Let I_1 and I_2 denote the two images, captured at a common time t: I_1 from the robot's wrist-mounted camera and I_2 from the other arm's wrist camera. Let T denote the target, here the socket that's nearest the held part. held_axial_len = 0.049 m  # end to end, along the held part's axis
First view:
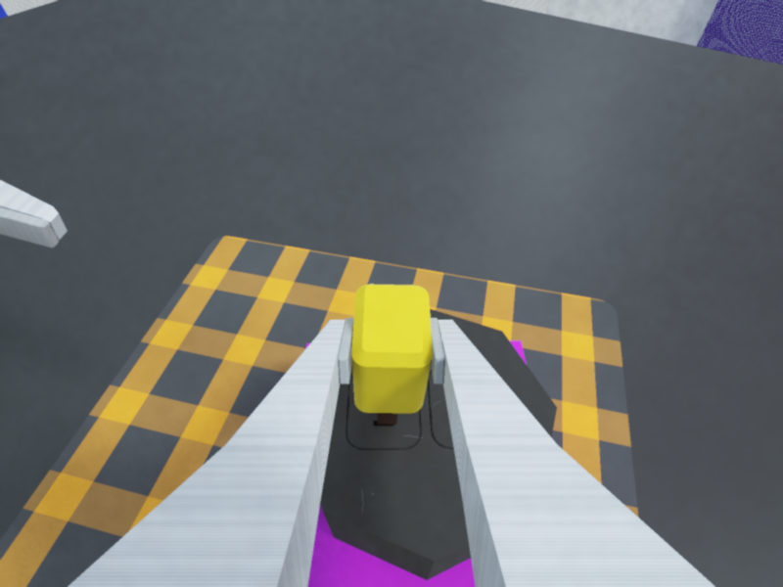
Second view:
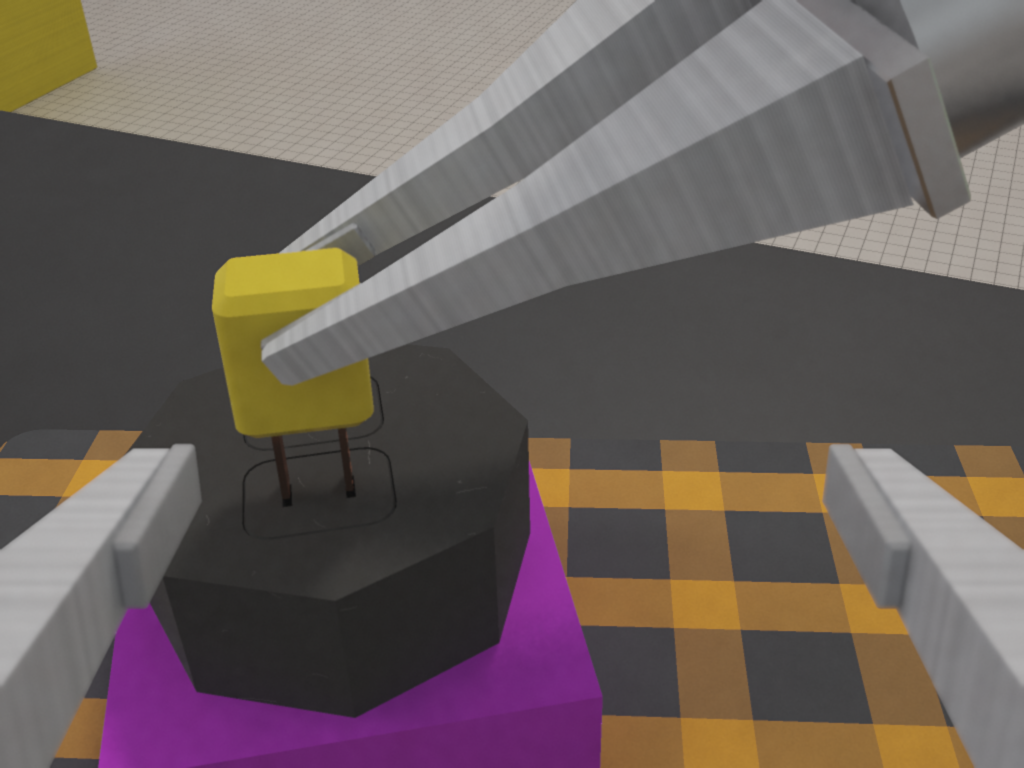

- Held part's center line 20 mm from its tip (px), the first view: [388, 375]
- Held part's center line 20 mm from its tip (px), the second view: [305, 405]
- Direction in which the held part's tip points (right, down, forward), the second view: [0.02, 0.83, 0.56]
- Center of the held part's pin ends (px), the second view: [317, 486]
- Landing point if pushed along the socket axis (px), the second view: [318, 487]
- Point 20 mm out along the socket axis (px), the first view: [382, 375]
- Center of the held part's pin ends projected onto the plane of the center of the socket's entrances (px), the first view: [387, 404]
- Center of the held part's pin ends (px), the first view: [387, 404]
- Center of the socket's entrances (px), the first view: [383, 405]
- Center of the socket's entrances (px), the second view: [318, 491]

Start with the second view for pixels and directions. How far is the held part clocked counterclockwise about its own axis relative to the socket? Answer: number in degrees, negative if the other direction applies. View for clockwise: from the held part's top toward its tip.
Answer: -1

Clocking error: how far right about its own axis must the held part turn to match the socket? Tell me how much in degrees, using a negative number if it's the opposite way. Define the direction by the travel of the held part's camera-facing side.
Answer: +1

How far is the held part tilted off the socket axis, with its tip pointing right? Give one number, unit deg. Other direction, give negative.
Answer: -1

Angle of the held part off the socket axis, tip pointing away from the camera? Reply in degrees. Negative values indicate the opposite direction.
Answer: -2

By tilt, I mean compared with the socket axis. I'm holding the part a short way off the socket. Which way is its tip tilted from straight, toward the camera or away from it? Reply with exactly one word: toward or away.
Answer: toward

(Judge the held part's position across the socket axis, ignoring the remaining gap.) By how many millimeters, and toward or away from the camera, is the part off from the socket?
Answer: 1.1 mm away from the camera.
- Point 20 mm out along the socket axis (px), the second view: [305, 412]
